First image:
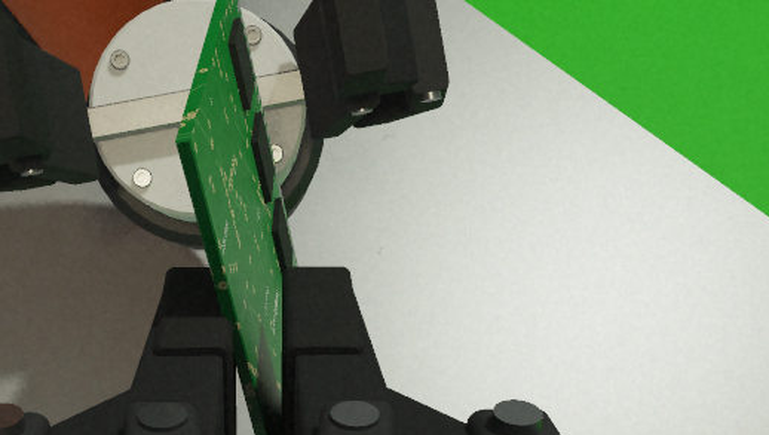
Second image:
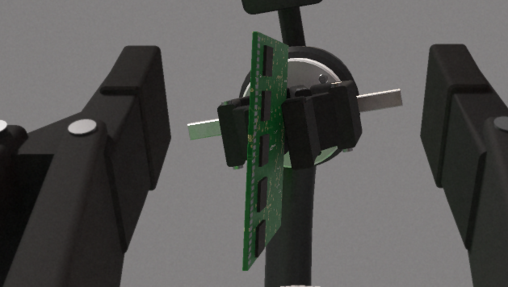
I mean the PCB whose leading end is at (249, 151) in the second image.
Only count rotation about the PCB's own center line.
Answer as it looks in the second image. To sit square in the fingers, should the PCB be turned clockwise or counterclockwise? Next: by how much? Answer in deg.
Counterclockwise, 11.9°

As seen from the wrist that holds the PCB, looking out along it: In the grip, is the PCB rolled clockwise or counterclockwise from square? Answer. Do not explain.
Counterclockwise

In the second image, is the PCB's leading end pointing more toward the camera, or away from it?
Toward
